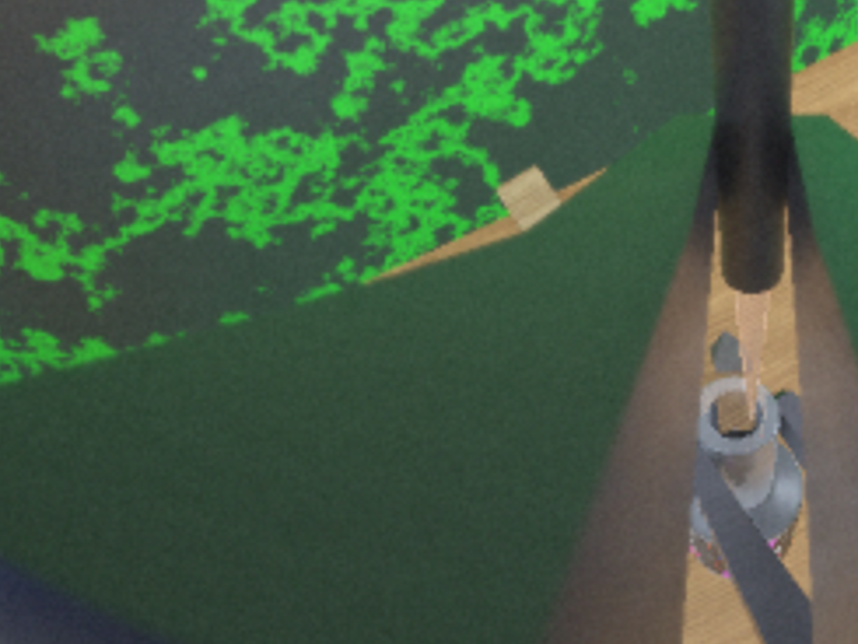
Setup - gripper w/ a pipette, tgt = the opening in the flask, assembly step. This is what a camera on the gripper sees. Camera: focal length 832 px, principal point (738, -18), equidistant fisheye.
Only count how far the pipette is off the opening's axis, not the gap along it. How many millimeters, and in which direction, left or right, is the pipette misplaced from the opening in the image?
3 mm, right

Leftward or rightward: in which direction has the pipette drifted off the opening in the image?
Rightward

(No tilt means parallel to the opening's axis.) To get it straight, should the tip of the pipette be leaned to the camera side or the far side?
Lean it 6° to the far side.

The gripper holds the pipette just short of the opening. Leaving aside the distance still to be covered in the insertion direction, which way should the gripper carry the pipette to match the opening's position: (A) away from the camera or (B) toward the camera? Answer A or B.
A

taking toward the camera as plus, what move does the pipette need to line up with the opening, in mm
-3 mm
